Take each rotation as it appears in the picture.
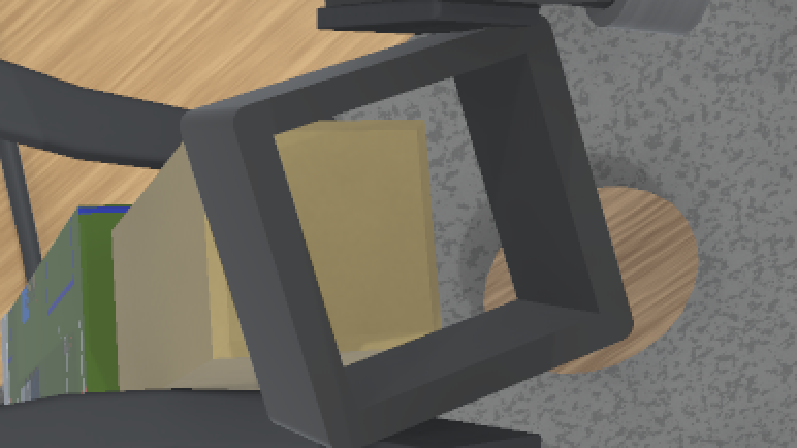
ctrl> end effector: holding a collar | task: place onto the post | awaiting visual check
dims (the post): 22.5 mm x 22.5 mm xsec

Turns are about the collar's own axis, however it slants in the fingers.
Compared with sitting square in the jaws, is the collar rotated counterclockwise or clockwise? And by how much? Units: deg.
counterclockwise, 17°
